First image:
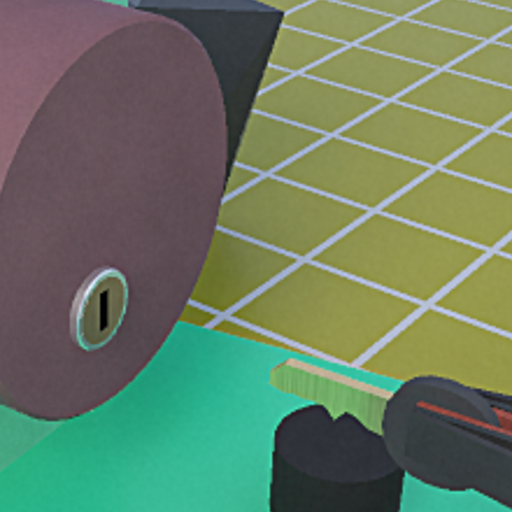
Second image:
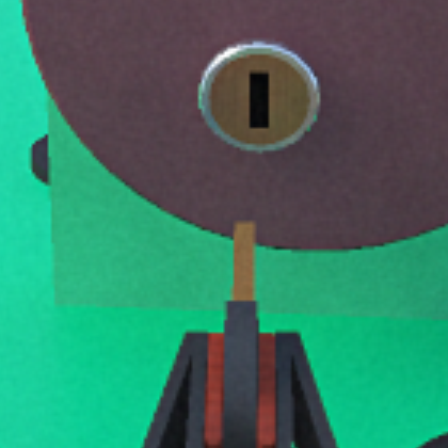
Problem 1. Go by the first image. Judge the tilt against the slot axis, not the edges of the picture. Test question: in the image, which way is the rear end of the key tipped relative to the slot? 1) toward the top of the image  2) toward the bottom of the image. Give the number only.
1
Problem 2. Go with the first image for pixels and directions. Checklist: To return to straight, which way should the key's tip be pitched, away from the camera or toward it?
The tip should be pitched 2° away from the camera.
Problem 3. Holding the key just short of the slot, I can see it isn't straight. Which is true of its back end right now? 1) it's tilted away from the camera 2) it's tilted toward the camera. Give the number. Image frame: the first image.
1
